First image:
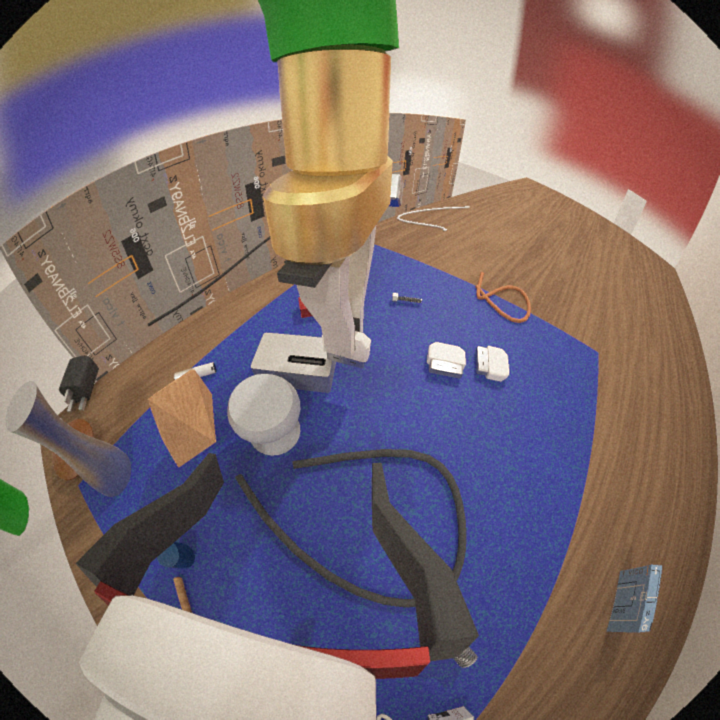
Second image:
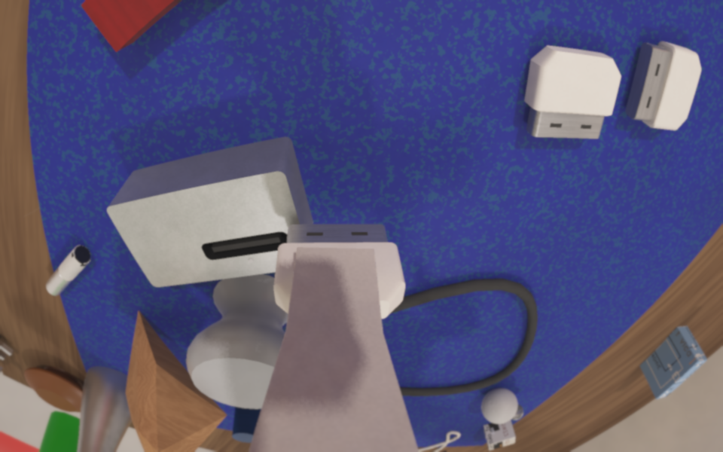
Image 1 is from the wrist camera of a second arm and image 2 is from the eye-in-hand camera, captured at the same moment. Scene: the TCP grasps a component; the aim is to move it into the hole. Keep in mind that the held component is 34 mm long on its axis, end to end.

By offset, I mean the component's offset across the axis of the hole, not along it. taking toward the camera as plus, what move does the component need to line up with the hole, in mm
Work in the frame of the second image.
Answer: -13.3 mm
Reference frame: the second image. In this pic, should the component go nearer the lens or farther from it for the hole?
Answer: Farther
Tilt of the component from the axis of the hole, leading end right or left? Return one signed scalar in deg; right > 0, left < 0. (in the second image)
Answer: -1
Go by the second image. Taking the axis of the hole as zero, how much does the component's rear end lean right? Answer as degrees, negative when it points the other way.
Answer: 1
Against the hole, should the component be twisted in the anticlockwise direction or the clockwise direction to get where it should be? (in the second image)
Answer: anticlockwise
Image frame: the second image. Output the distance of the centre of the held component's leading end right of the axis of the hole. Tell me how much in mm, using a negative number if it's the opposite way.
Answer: 31.6
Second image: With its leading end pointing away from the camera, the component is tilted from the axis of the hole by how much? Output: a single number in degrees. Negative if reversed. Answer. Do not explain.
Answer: 0
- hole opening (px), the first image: (306, 360)
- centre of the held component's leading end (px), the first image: (346, 360)
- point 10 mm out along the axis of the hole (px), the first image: (305, 352)
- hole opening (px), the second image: (244, 246)
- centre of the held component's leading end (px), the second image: (336, 232)
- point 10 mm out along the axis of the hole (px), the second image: (240, 265)
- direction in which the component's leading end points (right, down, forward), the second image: [-0.08, -0.63, 0.77]
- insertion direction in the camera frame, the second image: [-0.07, -0.62, 0.78]
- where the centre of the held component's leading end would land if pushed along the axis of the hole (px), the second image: (336, 227)
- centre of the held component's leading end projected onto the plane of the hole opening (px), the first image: (346, 362)
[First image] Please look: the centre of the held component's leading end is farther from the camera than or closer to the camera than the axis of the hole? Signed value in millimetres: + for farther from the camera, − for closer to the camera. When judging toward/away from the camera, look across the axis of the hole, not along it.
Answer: -6.1
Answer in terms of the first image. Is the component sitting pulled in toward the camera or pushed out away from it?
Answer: Pulled in toward the camera, 6.1 mm.
